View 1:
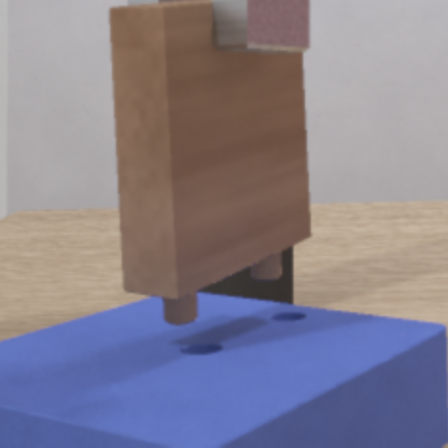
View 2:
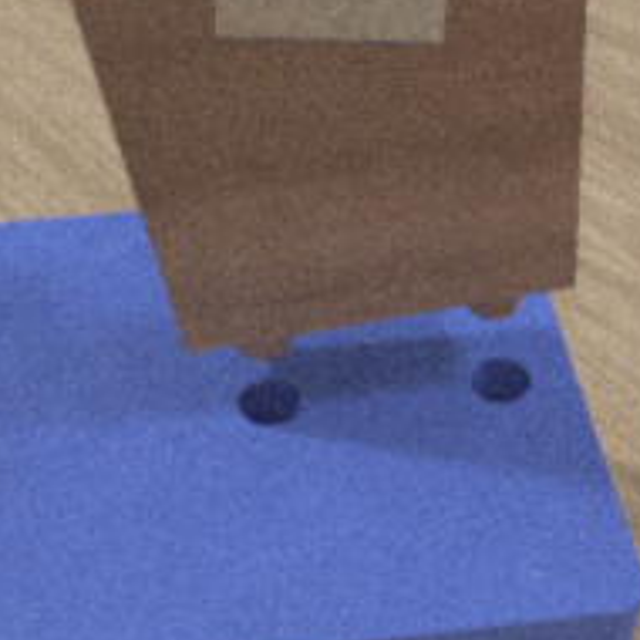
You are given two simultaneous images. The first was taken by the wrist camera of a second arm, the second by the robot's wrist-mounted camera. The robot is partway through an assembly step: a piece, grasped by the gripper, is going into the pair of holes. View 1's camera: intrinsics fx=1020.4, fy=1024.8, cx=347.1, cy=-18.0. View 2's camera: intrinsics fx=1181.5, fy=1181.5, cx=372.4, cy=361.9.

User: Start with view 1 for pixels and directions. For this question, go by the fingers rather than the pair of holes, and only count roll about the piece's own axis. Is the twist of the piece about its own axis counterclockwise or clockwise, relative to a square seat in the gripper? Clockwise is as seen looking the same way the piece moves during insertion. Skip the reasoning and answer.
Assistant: counterclockwise

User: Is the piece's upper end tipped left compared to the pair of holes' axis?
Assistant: yes

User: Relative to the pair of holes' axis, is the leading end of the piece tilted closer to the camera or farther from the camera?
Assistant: farther

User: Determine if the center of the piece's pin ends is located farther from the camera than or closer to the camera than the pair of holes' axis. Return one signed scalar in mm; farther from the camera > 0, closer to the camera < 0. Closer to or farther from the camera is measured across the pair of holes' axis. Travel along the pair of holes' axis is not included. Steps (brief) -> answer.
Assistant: View 1: leading end at (226, 297), pair of holes at (247, 331)
View 2: leading end at (379, 324), pair of holes at (385, 389)
Let g be the gap along the axis, d the offset away from view 1's camera, and s the offset to the right in view 1
s ≈ -4.5 mm
In view 1 it looks 7.2 mm out along the axis: 0.97 g + 0.24 d = 7.2
In view 2 it looks -0.8 mm across the axis (right is positive): 0.69 d + 0.72 s = -0.8
Solving: g = 6.5 mm, d = 3.5 mm
So: 3.5

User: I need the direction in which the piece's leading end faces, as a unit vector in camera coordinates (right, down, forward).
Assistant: [0.05, 1.00, 0.02]

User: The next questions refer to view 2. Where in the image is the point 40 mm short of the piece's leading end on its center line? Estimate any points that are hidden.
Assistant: (343, 64)

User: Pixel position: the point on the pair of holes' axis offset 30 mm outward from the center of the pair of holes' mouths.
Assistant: (386, 209)

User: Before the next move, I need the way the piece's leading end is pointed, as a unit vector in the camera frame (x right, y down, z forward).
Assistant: [0.10, 0.66, 0.74]

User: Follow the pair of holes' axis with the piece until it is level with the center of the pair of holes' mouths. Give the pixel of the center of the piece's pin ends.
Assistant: (379, 359)

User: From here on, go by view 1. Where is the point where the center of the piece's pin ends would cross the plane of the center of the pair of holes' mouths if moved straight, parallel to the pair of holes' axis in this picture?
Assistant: (226, 328)
